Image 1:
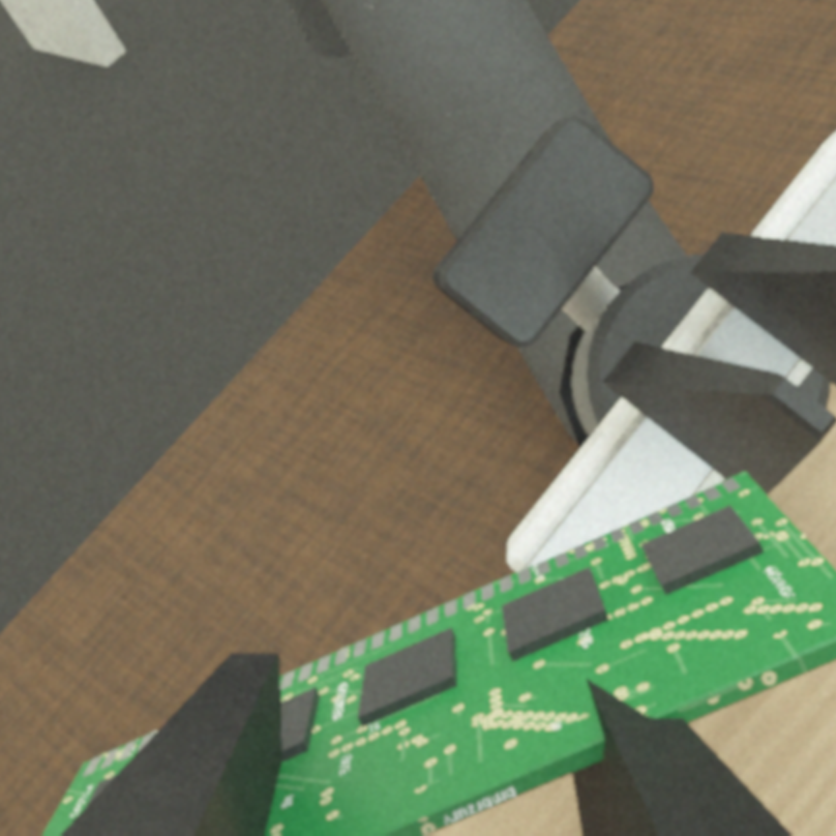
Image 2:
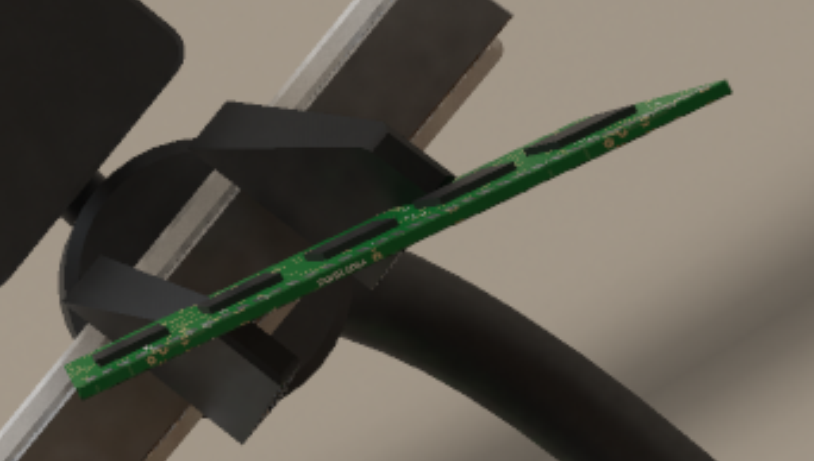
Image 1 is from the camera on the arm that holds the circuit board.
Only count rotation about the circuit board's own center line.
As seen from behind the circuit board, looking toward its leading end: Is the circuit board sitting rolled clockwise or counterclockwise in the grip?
counterclockwise
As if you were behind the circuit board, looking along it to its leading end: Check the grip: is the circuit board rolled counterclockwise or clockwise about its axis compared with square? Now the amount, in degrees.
counterclockwise, 25 degrees
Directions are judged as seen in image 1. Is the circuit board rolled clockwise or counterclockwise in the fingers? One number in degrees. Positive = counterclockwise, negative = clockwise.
25
